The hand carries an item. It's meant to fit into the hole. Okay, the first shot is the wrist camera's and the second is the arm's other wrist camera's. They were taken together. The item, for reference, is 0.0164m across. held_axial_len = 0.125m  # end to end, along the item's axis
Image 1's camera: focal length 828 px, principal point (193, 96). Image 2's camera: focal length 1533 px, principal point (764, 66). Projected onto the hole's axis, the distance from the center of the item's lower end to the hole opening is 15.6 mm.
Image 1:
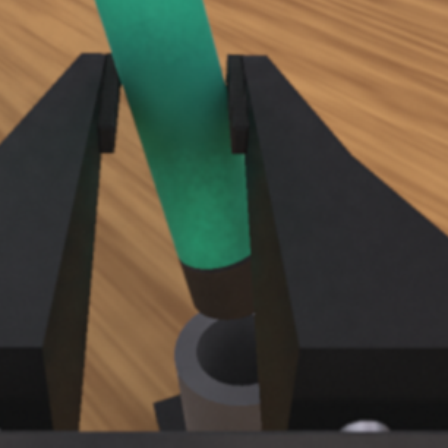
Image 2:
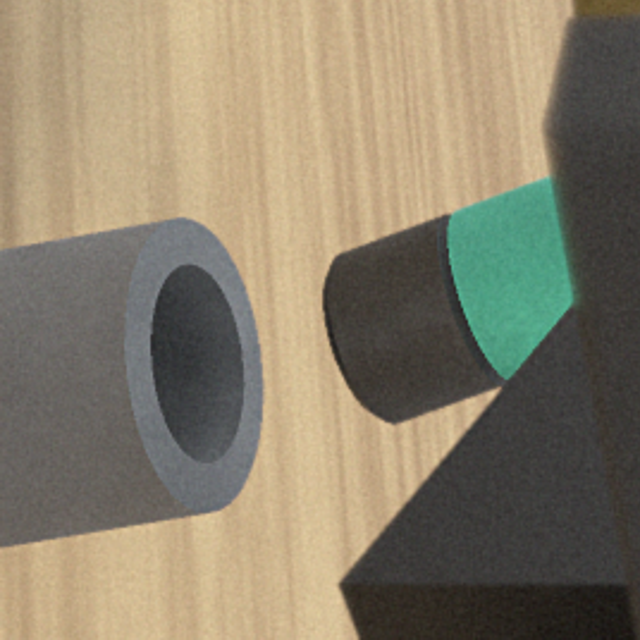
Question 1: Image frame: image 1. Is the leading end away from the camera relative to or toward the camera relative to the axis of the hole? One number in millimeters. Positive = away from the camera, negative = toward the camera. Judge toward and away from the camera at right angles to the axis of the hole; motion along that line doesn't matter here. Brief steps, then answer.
Image 1: leading end at (235, 293), hole at (242, 348)
Image 2: leading end at (361, 341), hole at (200, 362)
Let g be the gap along the axis, d the offset away from image 1's camera, and s the offset to the right in image 1
s ≈ 0.0 mm
In image 1 it looks 9.9 mm out along the axis: 0.67 g + 0.74 d = 9.9
In image 2 it looks 0.6 mm across the axis (down is positive): -0.72 d + 0.69 s = 0.6
Solving: g = 15.7 mm, d = -0.8 mm
Final answer: -0.8

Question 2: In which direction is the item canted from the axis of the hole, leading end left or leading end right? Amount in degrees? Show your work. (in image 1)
Leading end at (235, 293)
50 mm back along its center line: (164, 52)
If it were straight, that would be at (208, 59)
The difference has a component of 43.8 px left
At about 6.28 px/mm, that's 43.8 / 6.28 = 7.0 mm
Its rear end leans asin(7.0 / 50) = 8° that way, so its leading end points right
Final answer: Right, 8 degrees

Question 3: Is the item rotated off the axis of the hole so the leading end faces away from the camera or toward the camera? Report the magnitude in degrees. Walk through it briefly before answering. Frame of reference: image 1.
If it were straight, the item would be seen about 46° from end-on
It's seen about 52° from end-on
Its rear end leans 52 - 46 = 6° away from the camera, so its leading end points toward the camera
Final answer: Toward, 6 degrees

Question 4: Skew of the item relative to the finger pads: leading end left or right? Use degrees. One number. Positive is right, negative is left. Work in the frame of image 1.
16
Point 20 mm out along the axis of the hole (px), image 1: (233, 272)
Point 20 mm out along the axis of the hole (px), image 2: (409, 326)
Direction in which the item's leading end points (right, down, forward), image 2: [-0.93, 0.35, 0.07]
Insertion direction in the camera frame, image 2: [-0.98, 0.18, 0.07]
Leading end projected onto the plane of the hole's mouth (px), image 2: (198, 369)
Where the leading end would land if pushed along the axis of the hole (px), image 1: (242, 351)
